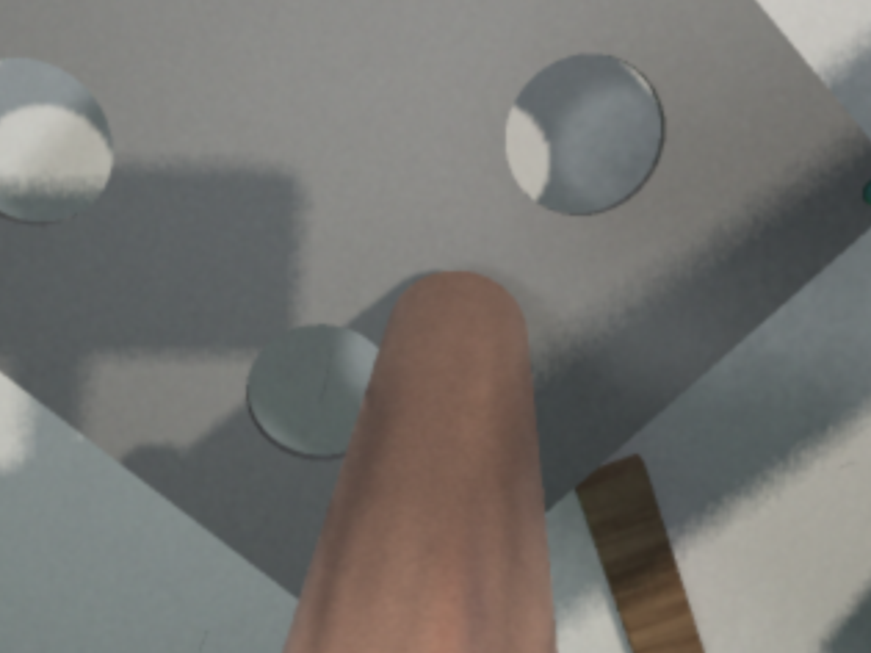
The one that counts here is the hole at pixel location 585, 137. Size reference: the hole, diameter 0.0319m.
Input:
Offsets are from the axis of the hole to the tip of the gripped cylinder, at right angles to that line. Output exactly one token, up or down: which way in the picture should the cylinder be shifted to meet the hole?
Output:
up

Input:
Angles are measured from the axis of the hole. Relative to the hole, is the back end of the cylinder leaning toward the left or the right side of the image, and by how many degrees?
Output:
Toward the left side, 8 degrees

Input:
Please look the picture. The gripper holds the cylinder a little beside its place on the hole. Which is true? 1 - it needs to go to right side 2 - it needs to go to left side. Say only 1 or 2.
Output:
1

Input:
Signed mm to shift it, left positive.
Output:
-26 mm
